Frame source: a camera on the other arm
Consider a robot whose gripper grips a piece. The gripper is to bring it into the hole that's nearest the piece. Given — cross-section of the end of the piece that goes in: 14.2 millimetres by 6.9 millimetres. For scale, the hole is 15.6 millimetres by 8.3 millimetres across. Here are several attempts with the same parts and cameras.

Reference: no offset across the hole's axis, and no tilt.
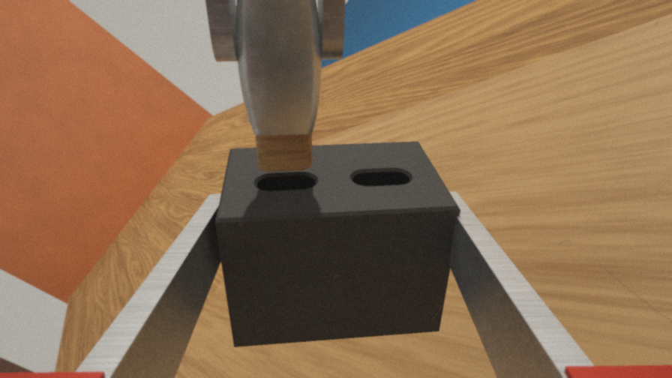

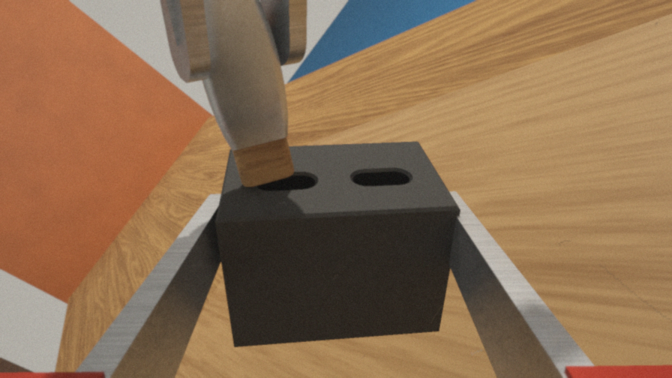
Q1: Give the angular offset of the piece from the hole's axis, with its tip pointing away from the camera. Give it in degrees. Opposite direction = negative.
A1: -11
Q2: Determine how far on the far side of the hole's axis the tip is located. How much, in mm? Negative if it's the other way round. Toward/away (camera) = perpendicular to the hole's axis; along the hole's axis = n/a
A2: -1
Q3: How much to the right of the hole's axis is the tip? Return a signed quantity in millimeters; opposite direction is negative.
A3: -5
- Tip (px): [268, 178]
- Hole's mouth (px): [286, 181]
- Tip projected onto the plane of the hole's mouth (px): [269, 183]
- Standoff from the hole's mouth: 1 mm

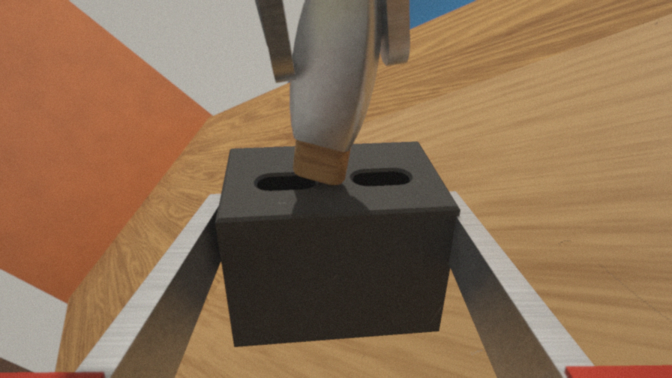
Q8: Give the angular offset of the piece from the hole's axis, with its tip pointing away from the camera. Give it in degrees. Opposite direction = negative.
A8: 2
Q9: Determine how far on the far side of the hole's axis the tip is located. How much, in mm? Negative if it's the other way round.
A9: -2
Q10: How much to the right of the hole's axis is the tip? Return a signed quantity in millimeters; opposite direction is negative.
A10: 9
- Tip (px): [318, 174]
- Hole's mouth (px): [286, 181]
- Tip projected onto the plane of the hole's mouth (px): [318, 183]
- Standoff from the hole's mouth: 2 mm

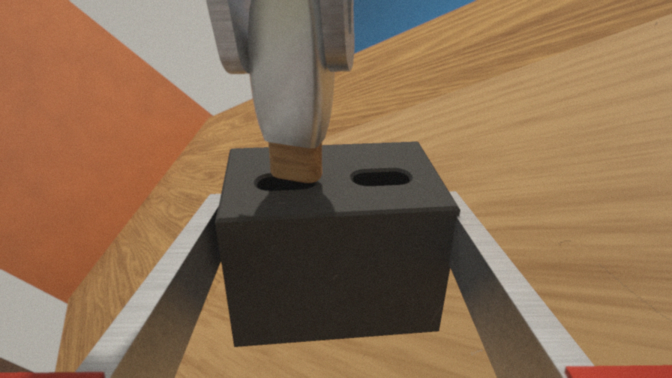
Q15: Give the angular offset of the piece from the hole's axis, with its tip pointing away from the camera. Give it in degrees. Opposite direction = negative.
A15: 0
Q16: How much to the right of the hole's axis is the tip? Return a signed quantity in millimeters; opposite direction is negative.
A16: 3
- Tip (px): [296, 174]
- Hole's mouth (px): [286, 181]
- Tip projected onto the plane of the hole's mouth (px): [296, 180]
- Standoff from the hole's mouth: 2 mm

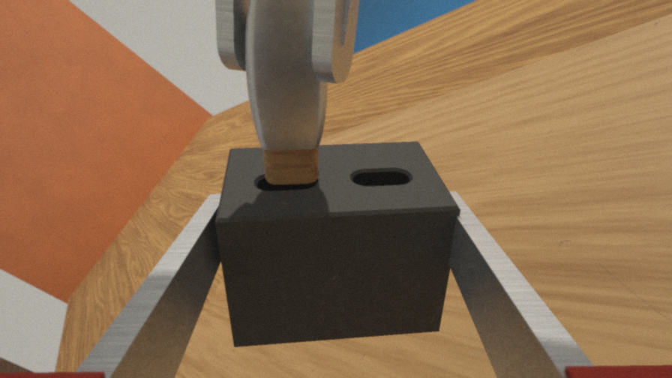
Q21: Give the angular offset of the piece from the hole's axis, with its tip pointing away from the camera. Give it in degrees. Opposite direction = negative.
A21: 0
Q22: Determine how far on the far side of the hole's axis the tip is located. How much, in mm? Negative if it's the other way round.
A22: 1
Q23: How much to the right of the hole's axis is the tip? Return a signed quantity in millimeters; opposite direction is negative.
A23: 2
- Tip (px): [292, 178]
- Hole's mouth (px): [286, 181]
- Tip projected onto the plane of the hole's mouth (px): [292, 179]
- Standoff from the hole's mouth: 0 mm

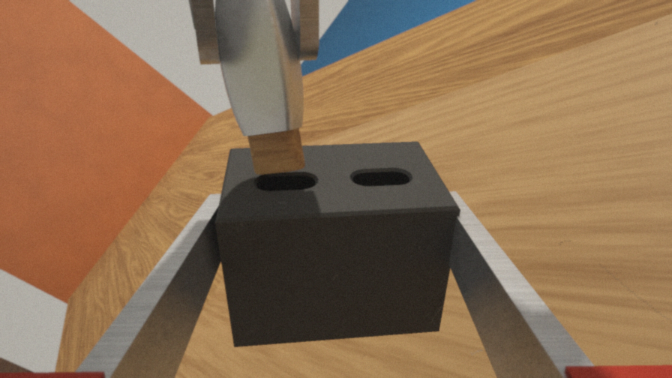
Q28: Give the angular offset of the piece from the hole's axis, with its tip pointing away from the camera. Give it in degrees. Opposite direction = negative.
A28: -20
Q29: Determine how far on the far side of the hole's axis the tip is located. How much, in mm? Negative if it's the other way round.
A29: 1
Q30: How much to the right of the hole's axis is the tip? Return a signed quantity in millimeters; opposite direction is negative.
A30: -1
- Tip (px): [280, 170]
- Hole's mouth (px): [286, 181]
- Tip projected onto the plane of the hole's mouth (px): [280, 179]
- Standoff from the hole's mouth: 3 mm

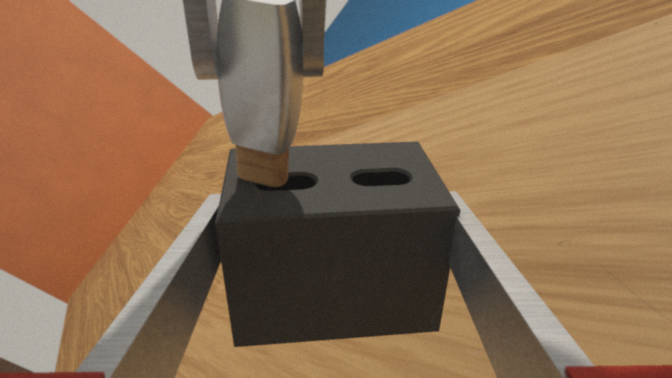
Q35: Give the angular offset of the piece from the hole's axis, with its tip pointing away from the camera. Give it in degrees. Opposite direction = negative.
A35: 3
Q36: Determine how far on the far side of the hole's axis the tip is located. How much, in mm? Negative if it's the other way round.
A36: 2
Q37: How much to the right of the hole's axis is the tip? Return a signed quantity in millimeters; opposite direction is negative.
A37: -6
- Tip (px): [262, 177]
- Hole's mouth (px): [286, 181]
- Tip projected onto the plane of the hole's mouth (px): [262, 179]
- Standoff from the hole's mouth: 1 mm

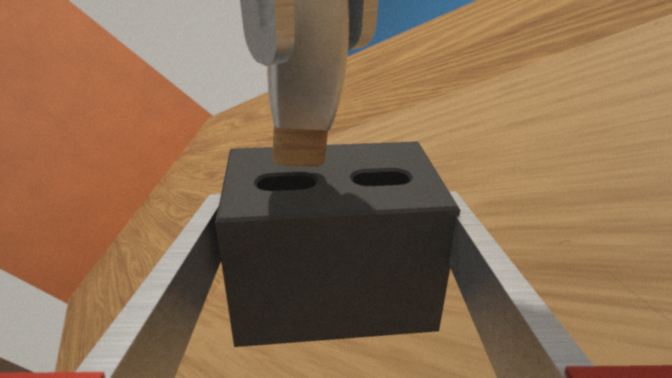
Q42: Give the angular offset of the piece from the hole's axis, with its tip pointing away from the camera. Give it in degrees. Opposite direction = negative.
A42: -5
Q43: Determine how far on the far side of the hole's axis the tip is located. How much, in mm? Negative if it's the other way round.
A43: 3
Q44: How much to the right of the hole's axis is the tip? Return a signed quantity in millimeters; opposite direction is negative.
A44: 4
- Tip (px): [298, 161]
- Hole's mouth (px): [286, 181]
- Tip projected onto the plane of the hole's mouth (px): [299, 175]
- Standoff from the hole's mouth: 4 mm
